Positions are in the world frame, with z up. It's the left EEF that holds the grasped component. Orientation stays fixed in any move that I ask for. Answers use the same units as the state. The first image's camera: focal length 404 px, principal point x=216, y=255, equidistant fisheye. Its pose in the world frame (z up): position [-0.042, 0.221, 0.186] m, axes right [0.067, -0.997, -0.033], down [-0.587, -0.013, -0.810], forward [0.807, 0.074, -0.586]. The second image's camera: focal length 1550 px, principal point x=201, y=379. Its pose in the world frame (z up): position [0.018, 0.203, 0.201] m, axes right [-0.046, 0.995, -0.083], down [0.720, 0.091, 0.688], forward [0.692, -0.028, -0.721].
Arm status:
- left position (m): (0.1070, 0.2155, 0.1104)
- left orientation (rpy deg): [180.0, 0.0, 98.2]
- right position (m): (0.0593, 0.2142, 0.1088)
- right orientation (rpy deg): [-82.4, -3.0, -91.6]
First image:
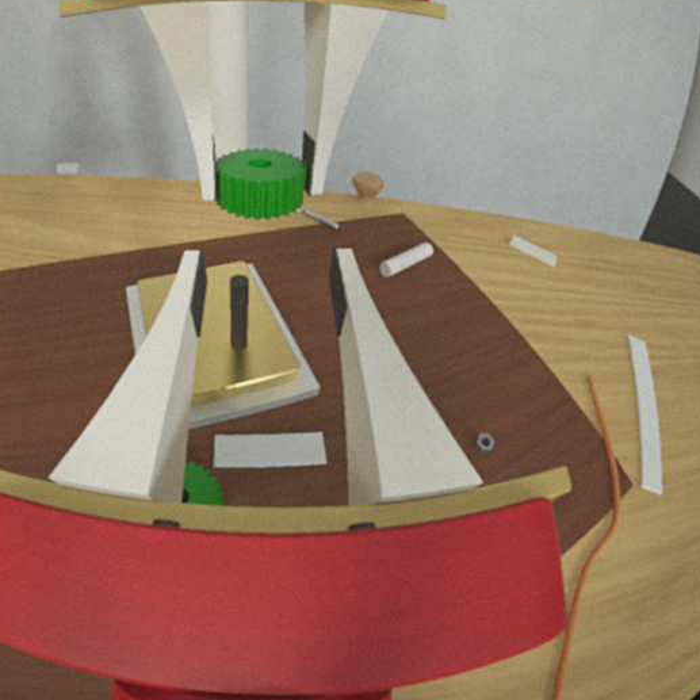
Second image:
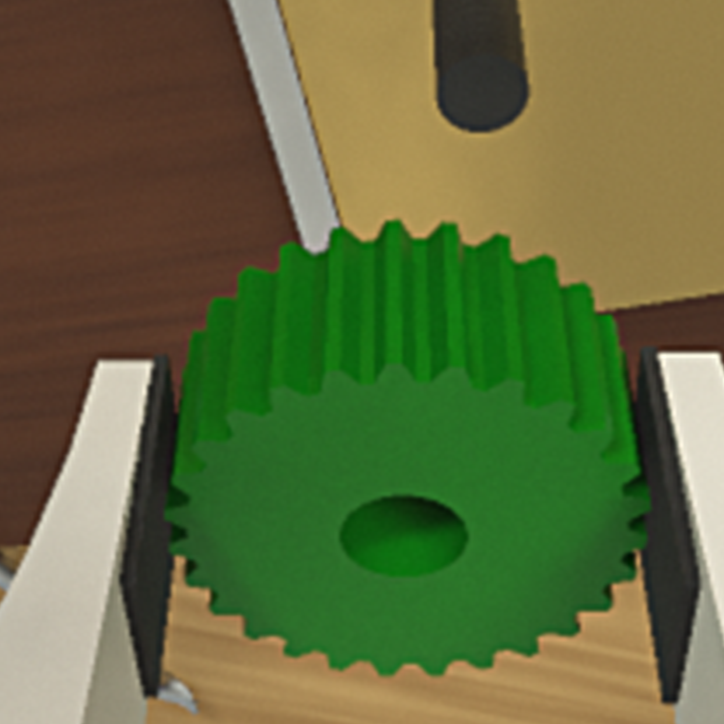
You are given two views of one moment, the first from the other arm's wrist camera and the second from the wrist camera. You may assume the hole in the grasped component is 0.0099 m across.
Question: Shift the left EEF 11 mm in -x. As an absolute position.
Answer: (0.0960, 0.2155, 0.1104)

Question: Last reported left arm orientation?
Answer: [180.0, 0.0, 98.2]
